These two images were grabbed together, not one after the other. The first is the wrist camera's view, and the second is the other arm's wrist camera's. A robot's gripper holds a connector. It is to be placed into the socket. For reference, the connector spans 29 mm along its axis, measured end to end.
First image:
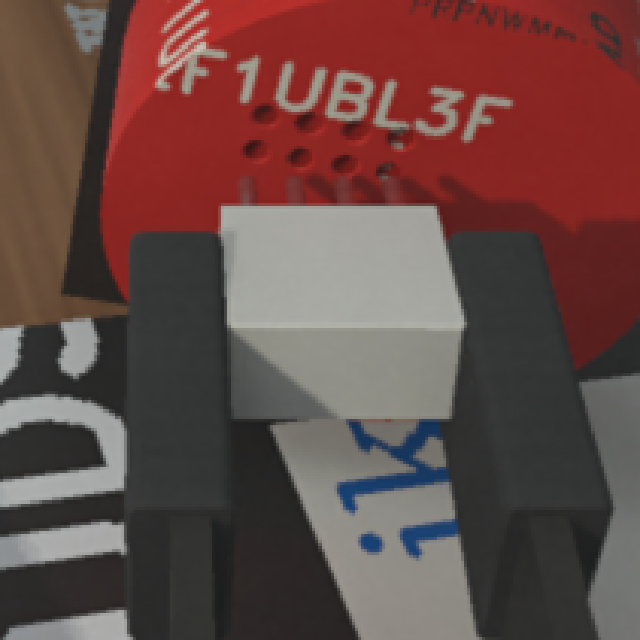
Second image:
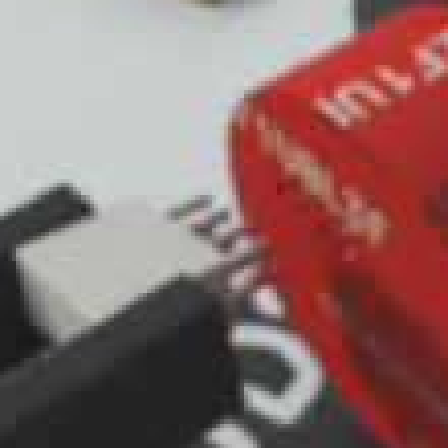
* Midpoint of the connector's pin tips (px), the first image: (317, 204)
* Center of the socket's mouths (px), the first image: (327, 145)
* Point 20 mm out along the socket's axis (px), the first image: (327, 271)
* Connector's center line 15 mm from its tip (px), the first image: (329, 286)
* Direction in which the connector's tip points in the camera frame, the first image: [0.00, -0.58, 0.81]
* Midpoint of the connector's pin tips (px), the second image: (240, 235)
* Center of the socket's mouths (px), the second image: (312, 207)
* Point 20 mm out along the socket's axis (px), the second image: (194, 278)
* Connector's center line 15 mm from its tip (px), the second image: (149, 278)
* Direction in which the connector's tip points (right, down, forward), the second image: [0.67, -0.35, 0.66]
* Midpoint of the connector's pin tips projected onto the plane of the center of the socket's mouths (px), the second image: (305, 197)
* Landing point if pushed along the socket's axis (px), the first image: (318, 136)

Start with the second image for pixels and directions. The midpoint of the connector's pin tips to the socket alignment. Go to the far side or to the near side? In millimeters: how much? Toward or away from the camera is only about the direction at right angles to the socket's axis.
0 mm

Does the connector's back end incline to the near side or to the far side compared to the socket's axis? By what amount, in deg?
9 degrees to the near side

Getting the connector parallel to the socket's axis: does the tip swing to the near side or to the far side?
Near side

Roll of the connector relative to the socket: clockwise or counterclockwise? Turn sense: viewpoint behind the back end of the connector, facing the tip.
Counterclockwise

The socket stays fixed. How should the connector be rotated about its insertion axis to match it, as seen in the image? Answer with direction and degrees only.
clockwise 9 degrees

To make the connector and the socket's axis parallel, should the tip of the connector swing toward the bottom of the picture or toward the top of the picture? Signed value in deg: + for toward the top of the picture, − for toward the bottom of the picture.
5

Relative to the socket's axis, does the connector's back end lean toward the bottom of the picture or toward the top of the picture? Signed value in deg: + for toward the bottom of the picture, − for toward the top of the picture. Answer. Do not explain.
-5
